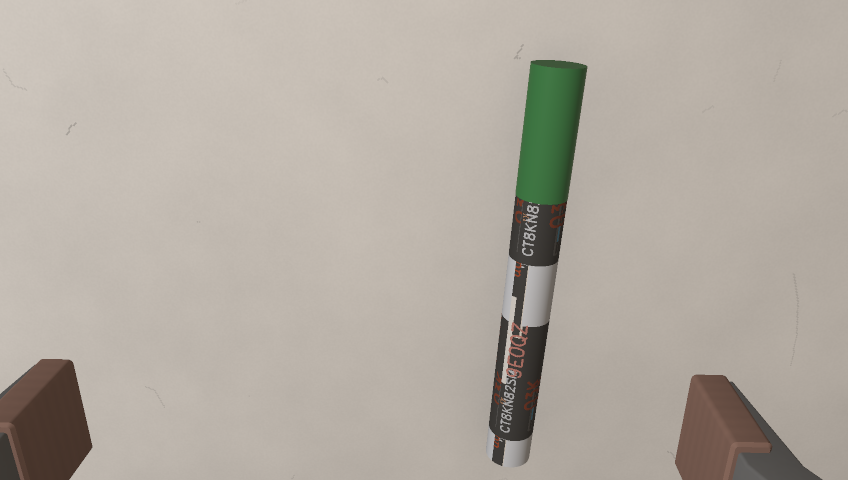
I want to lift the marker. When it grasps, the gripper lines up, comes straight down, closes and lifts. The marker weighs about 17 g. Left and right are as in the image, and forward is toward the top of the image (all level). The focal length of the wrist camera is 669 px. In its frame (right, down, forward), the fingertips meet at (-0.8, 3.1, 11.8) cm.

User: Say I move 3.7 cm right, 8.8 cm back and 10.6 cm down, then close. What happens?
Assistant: It's held firmly, and lifts cleanly.

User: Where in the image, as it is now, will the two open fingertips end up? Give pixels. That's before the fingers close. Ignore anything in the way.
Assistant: (367, 426) and (653, 433)

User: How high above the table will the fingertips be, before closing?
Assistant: 0.3 cm

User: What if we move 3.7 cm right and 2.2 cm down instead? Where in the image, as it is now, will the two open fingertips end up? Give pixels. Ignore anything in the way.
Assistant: (313, 342) and (830, 354)

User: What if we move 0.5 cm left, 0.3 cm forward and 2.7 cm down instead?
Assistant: (122, 313) and (620, 324)

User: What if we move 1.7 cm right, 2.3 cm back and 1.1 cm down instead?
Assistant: (215, 465) and (731, 479)

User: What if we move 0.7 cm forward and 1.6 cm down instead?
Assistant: (116, 325) and (661, 337)

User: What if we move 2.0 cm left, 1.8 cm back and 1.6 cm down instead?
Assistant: (48, 426) and (548, 439)

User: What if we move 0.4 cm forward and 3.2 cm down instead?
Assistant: (153, 300) and (636, 311)
